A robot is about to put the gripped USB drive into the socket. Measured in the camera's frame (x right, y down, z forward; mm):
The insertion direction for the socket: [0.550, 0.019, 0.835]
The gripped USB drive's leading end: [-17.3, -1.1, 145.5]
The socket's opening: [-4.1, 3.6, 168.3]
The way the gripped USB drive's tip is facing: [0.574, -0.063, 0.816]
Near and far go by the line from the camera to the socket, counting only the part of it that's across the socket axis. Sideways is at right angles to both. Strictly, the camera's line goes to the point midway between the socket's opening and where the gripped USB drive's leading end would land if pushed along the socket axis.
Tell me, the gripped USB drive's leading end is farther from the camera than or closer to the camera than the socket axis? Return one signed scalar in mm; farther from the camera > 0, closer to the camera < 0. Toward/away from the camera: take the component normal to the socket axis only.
-1.5

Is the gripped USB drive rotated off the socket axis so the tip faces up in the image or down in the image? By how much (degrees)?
Up, 5°

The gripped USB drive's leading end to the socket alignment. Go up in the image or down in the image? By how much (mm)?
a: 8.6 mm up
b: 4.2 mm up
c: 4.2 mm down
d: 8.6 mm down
c

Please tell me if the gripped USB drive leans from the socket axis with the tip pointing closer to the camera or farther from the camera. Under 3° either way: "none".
none
